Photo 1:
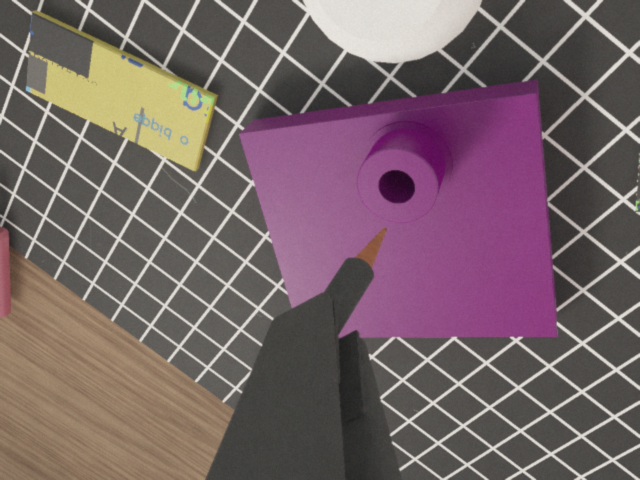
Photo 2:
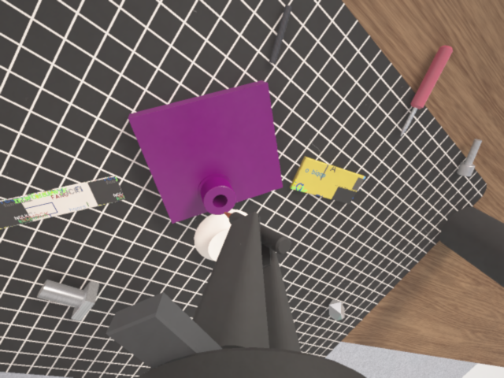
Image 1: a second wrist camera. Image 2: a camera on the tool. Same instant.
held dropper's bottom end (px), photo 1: (385, 228)
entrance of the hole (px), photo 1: (396, 187)
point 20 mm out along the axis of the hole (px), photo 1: (382, 217)
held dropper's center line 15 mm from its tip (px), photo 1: (361, 266)
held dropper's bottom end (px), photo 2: (224, 212)
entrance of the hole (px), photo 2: (220, 201)
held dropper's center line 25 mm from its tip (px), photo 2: (241, 222)
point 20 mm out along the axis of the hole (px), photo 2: (225, 215)
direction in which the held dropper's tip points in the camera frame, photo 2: [-0.49, -0.16, 0.85]
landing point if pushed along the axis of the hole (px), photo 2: (218, 198)
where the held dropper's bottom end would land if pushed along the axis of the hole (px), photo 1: (399, 195)

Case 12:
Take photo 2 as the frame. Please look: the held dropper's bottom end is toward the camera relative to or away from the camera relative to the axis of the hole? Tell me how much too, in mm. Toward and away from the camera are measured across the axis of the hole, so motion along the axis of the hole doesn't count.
3.0 mm toward

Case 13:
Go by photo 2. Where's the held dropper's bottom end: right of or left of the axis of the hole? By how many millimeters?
0.1 mm left

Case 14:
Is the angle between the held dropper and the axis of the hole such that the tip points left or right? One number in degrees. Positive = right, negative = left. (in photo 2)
-16.9

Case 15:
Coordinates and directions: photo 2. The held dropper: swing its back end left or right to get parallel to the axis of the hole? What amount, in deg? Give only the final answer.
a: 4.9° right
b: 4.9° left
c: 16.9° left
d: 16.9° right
c

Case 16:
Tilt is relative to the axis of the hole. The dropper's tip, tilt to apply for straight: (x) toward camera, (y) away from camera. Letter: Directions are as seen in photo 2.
x

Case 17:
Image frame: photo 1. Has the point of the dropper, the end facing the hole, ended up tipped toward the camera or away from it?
Toward the camera

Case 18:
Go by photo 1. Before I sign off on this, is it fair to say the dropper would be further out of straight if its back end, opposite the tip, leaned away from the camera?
Yes

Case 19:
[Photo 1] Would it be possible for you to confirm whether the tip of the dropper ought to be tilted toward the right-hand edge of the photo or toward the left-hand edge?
It ought to be tilted toward the left-hand edge.

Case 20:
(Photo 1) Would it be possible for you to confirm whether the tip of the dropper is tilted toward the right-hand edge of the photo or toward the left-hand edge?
It is tilted toward the right-hand edge.

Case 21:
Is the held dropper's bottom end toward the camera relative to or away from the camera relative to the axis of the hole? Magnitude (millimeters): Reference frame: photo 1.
2.3 mm away

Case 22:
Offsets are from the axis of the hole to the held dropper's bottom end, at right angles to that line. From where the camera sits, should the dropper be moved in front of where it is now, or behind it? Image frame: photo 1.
in front

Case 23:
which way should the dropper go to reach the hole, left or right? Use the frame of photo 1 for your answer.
left

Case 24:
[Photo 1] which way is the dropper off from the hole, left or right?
right
